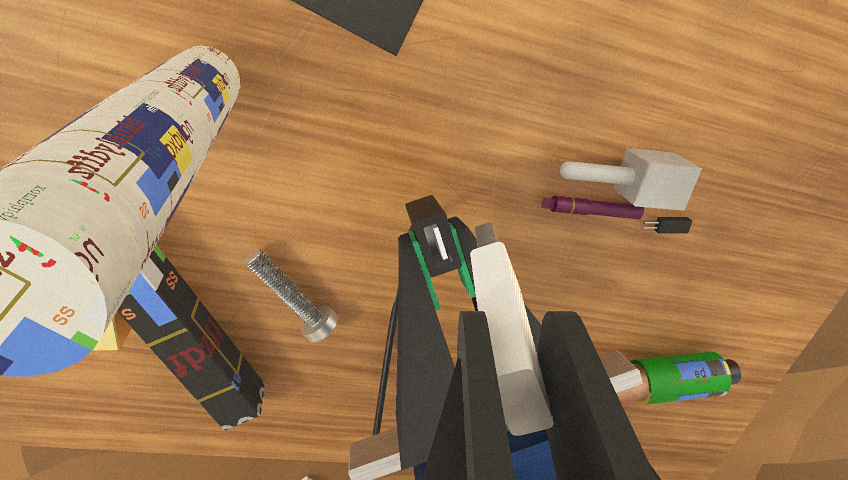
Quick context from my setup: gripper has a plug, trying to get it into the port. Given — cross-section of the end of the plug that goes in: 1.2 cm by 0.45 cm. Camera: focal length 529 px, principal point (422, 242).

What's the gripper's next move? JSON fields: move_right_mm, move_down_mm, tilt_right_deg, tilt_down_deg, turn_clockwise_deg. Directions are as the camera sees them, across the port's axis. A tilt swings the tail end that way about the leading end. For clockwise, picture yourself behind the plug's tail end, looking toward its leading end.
{"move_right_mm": -10.5, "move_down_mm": 5.3, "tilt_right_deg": 7, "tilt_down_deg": -16, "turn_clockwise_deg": 5}
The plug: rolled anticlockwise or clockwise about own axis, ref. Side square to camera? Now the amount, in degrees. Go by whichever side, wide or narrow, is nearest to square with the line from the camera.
8° anticlockwise
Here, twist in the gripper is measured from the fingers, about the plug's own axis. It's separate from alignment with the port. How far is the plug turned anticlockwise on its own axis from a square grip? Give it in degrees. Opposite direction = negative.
21
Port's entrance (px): (438, 245)
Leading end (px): (490, 243)
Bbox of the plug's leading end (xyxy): [474, 220, 505, 264]
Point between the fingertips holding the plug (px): (509, 333)
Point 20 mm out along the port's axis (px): (450, 269)
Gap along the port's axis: 0.016 m
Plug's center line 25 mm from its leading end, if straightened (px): (520, 278)
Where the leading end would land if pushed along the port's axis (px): (475, 225)
